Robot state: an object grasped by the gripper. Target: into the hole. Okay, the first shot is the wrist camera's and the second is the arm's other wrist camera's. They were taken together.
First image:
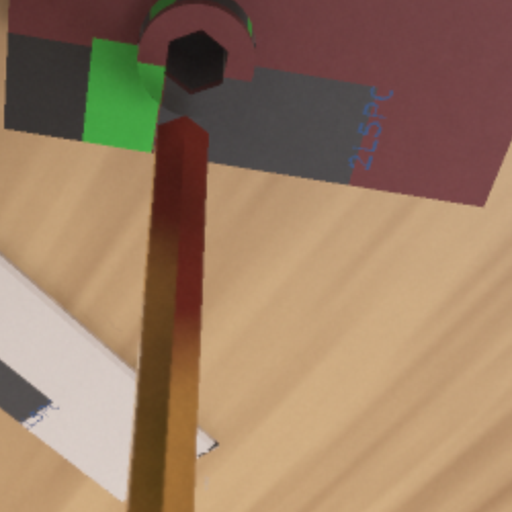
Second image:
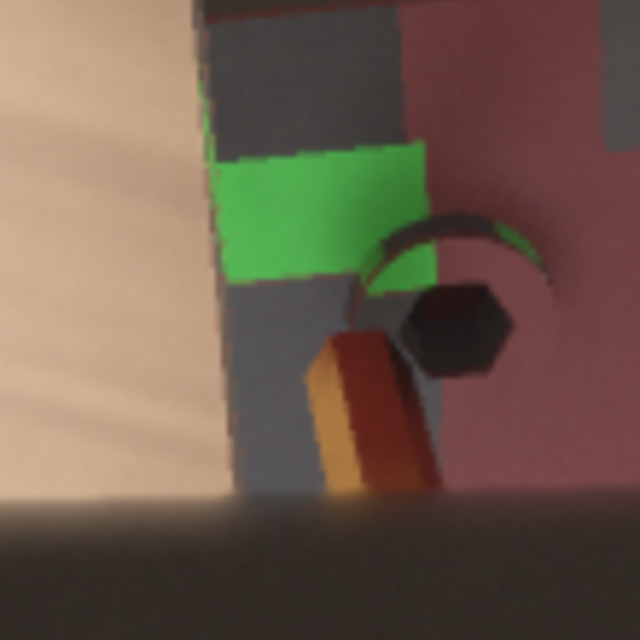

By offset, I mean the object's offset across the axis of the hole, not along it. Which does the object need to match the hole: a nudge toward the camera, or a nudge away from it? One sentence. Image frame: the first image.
It needs a nudge toward the camera.

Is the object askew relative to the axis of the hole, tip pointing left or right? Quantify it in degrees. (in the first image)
0°
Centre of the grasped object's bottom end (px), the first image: [181, 140]
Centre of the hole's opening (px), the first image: [196, 62]
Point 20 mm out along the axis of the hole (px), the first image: [188, 206]
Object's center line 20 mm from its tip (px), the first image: [172, 289]
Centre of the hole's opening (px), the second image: [456, 330]
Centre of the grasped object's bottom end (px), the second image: [358, 369]
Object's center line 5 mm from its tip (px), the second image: [370, 419]
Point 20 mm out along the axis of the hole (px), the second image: [517, 541]
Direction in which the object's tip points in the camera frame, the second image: [-0.08, -0.43, 0.90]
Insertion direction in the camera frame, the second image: [-0.08, -0.43, 0.90]
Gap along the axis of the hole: 0.35 cm
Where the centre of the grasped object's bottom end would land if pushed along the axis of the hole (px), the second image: [350, 335]
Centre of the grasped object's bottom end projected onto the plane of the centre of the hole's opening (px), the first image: [182, 117]
